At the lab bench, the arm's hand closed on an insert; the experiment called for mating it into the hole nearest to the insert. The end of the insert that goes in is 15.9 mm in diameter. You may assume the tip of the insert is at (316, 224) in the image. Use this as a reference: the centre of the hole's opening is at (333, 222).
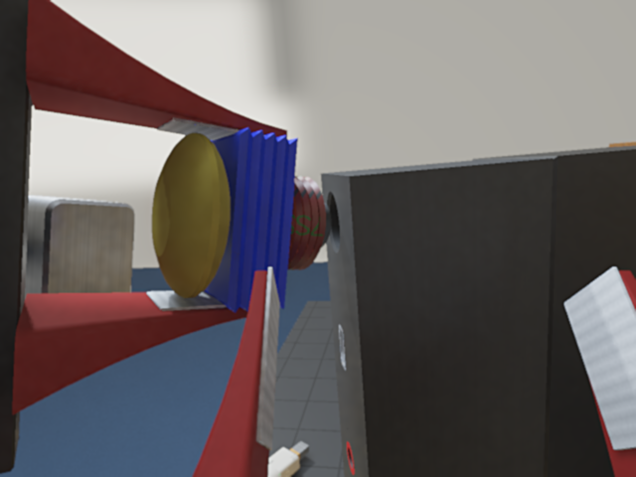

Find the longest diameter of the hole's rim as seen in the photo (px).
56 px

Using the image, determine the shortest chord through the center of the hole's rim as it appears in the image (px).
11 px

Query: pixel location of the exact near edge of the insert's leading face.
(331, 224)

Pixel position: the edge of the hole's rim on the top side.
(330, 194)

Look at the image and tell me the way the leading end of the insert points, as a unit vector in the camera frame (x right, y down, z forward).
[0.84, 0.04, 0.55]

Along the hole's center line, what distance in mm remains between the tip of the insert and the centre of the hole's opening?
5.0 mm

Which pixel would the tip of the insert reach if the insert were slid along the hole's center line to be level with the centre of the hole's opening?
(333, 222)

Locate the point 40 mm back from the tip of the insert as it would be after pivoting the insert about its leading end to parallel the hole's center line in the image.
(180, 239)

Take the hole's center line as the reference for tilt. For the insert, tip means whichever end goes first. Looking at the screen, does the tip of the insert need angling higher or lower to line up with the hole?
Higher

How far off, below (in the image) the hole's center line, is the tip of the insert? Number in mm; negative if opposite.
0.2

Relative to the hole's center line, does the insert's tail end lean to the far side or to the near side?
near side

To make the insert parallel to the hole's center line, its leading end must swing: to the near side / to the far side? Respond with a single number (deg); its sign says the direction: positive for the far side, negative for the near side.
-25
